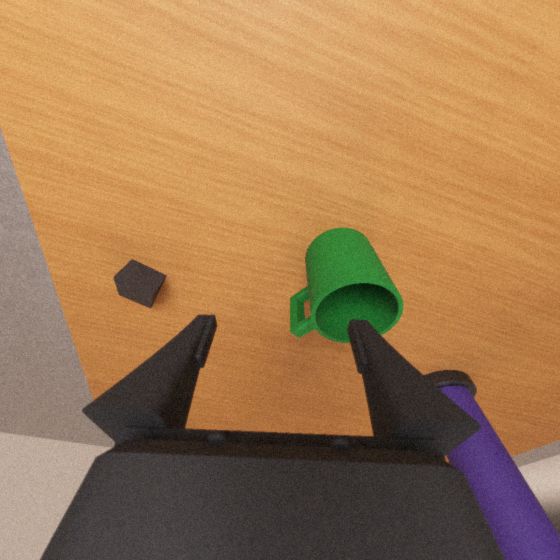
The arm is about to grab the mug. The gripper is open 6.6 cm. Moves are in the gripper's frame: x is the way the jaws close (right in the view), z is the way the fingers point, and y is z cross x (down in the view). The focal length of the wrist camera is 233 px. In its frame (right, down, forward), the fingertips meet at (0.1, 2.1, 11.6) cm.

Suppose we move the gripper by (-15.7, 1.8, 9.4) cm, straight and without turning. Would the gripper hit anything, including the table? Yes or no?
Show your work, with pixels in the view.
Path of the gripper's tip: (282, 322) to (106, 249)
Height above the table: 12.8 cm to 3.4 cm
Nothing is in the way.
Answer: No

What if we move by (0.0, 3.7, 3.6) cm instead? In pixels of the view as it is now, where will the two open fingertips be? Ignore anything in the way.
(236, 318) and (328, 321)

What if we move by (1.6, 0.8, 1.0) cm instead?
(251, 317) and (371, 321)
